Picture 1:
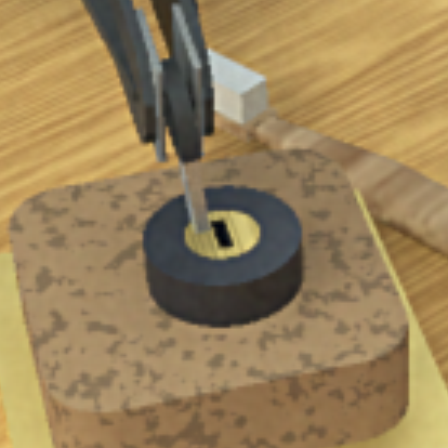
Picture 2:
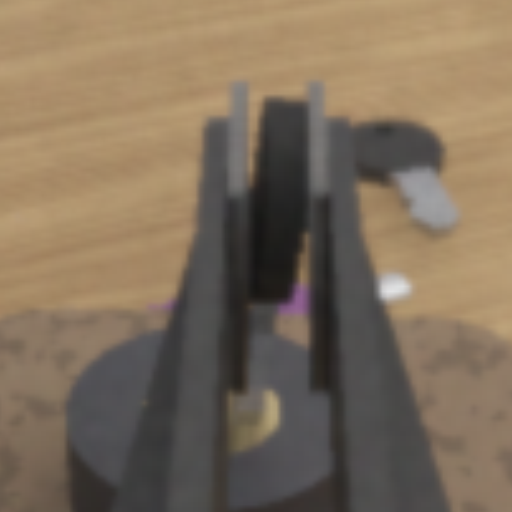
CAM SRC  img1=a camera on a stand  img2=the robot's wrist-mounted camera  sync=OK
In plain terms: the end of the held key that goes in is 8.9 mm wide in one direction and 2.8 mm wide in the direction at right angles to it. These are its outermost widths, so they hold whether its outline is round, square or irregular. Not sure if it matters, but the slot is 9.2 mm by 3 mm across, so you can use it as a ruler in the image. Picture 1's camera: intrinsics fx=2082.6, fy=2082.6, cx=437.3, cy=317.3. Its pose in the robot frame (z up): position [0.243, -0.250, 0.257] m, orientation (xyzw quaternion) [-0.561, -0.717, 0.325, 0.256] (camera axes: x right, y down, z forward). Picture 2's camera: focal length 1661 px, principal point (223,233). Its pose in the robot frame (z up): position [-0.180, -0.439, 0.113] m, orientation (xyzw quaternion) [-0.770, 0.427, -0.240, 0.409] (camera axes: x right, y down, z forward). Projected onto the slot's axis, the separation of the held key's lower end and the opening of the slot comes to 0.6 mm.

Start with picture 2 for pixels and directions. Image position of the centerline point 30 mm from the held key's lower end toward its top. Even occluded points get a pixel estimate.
(279,188)
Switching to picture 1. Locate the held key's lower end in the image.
(201,229)
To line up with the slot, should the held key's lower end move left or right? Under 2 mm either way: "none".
Right
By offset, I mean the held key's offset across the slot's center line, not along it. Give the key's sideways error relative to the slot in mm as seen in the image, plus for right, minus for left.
-4 mm
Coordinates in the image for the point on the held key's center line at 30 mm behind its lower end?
(176,104)
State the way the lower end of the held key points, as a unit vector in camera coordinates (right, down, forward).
[0.08, 0.76, 0.64]
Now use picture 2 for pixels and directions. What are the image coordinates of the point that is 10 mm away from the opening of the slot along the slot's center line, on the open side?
(212,336)
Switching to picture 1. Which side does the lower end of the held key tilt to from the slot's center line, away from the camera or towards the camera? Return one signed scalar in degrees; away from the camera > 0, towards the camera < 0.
-2
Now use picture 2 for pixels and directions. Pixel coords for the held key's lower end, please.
(246,417)
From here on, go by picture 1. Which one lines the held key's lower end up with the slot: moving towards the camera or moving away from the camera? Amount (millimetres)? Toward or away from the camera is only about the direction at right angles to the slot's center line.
Towards, 1 mm
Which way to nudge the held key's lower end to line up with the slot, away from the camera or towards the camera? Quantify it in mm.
Towards, 1 mm
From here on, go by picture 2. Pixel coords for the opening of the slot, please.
(210,409)
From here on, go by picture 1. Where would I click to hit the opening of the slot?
(222,234)
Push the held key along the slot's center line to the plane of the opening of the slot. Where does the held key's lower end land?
(201,232)
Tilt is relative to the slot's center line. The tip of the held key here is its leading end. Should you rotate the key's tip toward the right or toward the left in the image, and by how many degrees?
Toward the left, 5°
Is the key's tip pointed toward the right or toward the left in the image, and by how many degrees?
Toward the right, 5°
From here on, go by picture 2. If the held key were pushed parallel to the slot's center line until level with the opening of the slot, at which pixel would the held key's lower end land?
(246,421)
